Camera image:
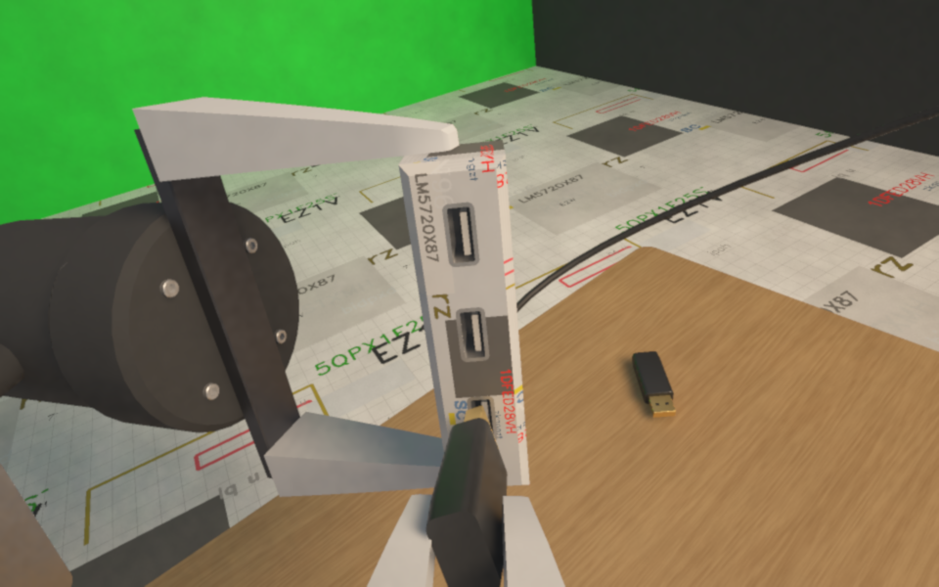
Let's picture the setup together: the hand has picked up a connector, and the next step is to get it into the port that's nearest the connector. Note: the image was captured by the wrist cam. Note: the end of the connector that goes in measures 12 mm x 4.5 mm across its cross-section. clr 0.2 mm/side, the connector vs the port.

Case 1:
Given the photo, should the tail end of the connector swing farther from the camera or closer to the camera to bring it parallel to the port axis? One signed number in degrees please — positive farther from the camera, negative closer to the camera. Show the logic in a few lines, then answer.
If it were straight, the connector would be seen about 39° from end-on
It's seen about 25° from end-on
Its tail end leans 39 - 25 = 14° closer to the camera, so its tip points farther from the camera
=> +14

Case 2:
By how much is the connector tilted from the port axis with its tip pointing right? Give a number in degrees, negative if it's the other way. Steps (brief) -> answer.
Tip at (482, 429)
30 mm back along its center line: (472, 497)
If it were straight, that would be at (481, 529)
The difference has a component of 9.7 px left
At about 5.16 px/mm, that's 9.7 / 5.16 = 1.9 mm
Its tail end leans asin(1.9 / 30) = 4° that way, so its tip points right
=> +4

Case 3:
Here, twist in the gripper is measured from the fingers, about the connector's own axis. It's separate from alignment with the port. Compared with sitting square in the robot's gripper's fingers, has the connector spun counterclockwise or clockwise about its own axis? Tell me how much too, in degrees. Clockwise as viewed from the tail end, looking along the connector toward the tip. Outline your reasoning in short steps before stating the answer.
Across its tip, its midline runs from (473, 431) to (491, 426)
Square in the fingers, that would run from (473, 429) to (491, 429)
So it's rolled about 20° counterclockwise
=> 20° counterclockwise

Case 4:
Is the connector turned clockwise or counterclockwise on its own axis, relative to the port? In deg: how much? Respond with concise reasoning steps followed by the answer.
Across its tip, its midline runs from (473, 431) to (491, 426)
Matched to the port, that would run from (473, 429) to (491, 429)
So it's rolled about 15° counterclockwise
=> 15° counterclockwise
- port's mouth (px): (482, 419)
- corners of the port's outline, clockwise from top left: (470, 400), (489, 399), (494, 438), (475, 439)
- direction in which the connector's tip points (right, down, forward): [0.09, -0.19, 0.98]
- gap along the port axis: 3.7 mm
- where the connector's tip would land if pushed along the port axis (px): (482, 419)
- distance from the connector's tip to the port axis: 0.1 mm
